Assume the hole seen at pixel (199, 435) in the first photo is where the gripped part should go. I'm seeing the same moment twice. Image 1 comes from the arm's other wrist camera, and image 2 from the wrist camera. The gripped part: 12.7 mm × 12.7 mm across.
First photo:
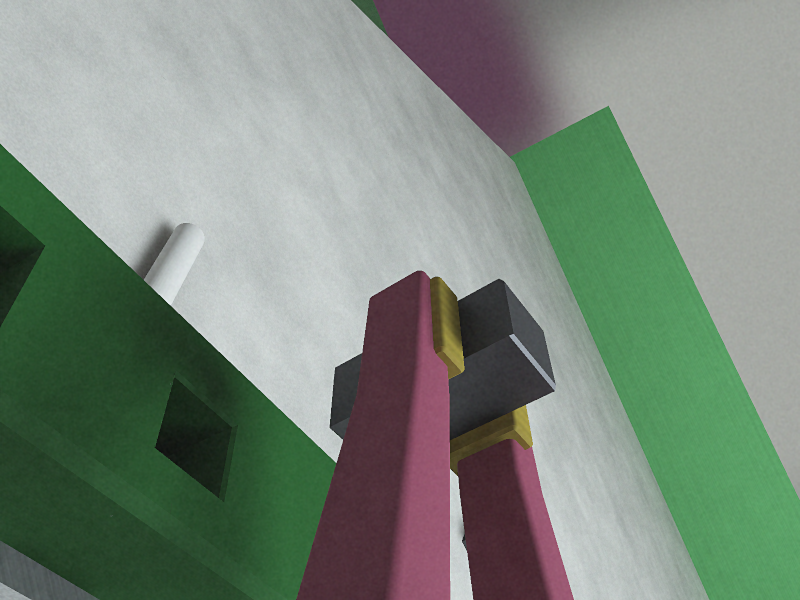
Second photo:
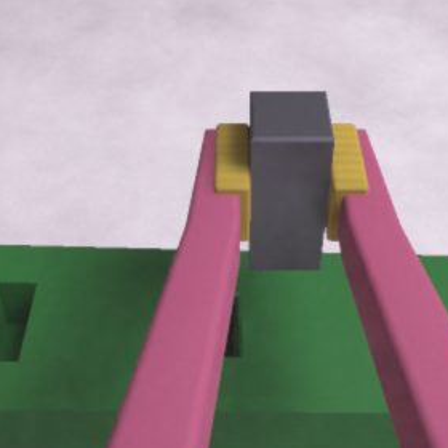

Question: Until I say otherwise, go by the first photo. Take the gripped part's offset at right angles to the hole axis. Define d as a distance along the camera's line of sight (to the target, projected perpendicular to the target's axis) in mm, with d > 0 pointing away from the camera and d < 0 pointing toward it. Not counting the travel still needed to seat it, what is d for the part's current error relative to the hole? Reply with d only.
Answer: 12
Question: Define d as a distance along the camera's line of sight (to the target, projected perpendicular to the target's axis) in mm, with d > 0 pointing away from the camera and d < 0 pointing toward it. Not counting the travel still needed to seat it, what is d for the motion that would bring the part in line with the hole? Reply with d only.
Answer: -12
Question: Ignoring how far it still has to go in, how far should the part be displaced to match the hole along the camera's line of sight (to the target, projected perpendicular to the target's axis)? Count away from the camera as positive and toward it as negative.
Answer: -12 mm
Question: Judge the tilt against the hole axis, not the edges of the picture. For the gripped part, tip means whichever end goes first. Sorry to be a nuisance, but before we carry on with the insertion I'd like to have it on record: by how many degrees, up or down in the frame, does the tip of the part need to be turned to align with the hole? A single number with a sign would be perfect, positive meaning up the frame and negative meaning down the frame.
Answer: +3°
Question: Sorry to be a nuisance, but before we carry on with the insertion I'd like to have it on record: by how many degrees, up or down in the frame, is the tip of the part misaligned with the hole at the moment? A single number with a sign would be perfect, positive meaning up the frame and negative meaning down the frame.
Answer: -3°
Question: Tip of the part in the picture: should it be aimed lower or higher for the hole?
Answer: higher
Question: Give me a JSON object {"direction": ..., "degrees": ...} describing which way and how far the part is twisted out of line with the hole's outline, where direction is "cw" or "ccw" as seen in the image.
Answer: {"direction": "cw", "degrees": 2}
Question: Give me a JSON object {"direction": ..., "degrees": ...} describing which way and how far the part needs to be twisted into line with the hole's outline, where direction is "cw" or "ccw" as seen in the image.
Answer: {"direction": "ccw", "degrees": 2}
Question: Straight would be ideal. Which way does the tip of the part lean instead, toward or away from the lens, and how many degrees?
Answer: Away from the lens, 3°
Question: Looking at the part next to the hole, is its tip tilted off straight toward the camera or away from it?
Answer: Its tip is tilted off away from the camera.
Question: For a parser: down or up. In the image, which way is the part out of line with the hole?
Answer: down
